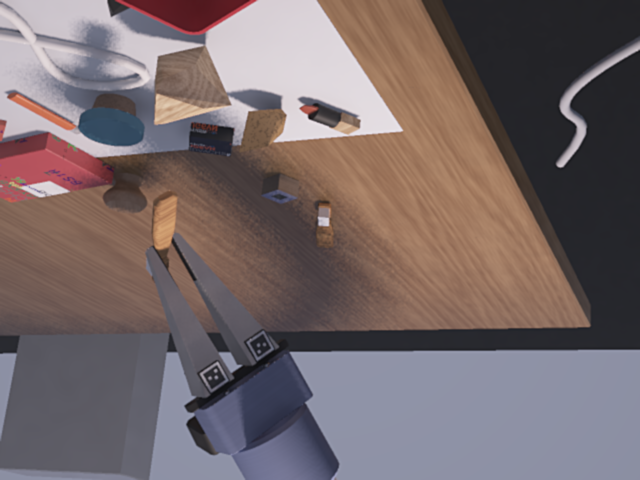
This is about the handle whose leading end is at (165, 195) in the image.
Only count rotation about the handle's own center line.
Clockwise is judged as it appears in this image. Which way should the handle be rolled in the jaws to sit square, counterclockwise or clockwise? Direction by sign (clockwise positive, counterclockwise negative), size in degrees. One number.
-2
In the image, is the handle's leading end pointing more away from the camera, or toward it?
toward
